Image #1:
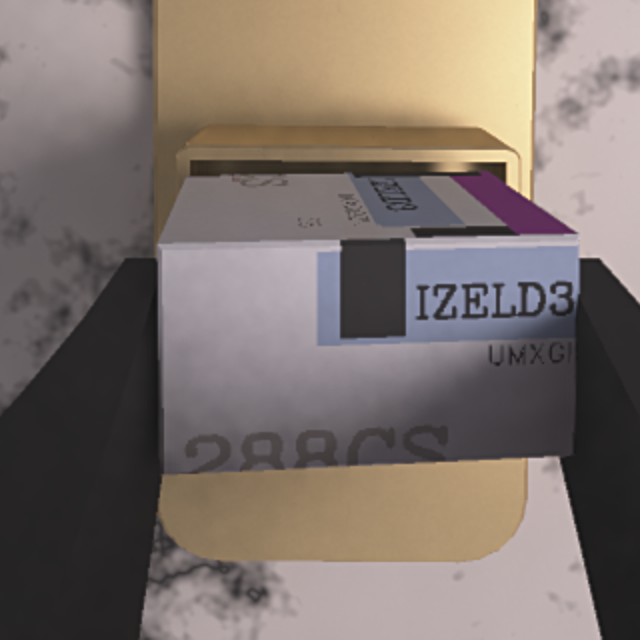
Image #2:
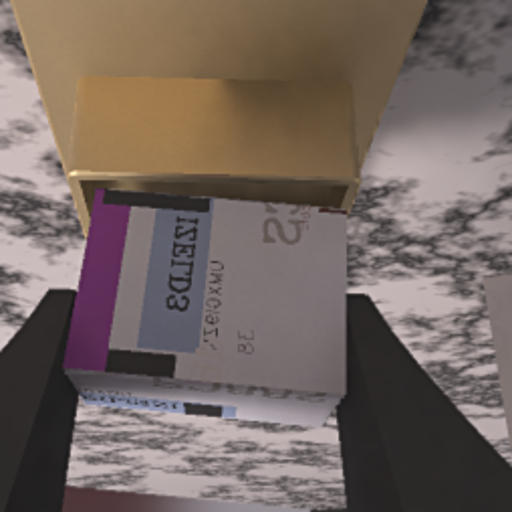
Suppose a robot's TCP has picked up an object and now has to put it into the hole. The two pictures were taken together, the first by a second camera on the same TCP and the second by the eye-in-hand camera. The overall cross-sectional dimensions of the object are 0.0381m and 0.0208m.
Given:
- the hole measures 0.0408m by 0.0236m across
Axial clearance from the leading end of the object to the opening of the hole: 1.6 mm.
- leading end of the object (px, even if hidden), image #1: (339, 254)
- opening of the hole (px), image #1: (347, 251)
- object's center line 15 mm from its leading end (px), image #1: (354, 298)
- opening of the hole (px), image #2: (212, 216)
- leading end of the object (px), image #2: (219, 226)
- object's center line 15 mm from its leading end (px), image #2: (211, 314)
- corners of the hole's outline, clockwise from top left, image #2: (78, 179), (349, 185), (325, 247), (96, 242)
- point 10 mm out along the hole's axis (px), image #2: (211, 273)
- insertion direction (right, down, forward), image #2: [0.01, -0.88, 0.47]
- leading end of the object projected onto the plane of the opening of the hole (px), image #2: (219, 217)
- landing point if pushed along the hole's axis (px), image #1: (338, 250)

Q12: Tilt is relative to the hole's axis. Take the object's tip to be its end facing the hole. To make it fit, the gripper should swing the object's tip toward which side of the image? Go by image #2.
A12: Left

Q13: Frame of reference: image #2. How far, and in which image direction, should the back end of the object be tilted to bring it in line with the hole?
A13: 4° to the right
